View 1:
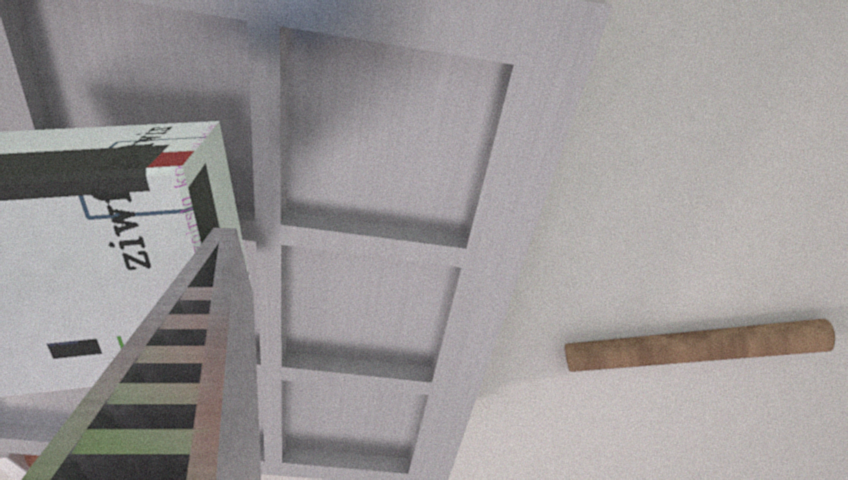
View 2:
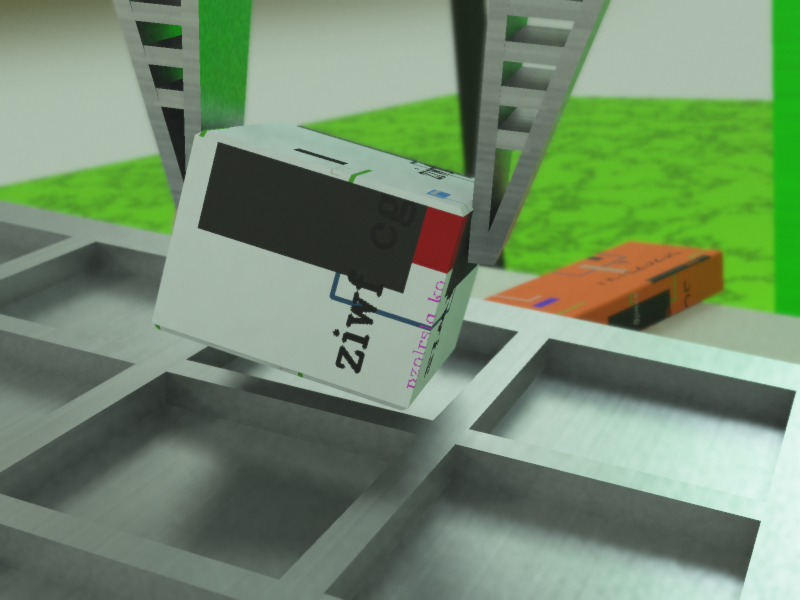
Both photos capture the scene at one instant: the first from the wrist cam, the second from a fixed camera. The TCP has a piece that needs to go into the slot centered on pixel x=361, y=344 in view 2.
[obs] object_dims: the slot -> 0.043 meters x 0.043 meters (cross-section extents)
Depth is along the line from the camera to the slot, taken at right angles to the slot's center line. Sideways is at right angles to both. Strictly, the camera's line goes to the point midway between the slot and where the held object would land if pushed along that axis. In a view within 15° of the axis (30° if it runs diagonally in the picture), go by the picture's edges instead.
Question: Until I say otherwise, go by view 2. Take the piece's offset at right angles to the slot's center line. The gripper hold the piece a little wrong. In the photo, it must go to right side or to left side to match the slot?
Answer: Right side

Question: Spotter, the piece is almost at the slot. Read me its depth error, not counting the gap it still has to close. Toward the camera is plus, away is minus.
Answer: +17.6 mm

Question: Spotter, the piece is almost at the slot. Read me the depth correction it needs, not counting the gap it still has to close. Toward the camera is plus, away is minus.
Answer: -17.6 mm

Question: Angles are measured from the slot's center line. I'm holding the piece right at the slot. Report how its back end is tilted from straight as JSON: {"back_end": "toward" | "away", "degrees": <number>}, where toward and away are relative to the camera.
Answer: {"back_end": "away", "degrees": 6}

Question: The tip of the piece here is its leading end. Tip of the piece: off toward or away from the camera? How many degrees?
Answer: Toward, 6°

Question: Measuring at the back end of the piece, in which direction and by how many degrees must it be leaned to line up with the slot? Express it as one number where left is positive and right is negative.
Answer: +11°

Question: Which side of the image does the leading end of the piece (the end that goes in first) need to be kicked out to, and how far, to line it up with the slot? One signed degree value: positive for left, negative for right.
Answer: -11°

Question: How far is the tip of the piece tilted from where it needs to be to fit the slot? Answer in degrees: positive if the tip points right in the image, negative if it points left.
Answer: -11°
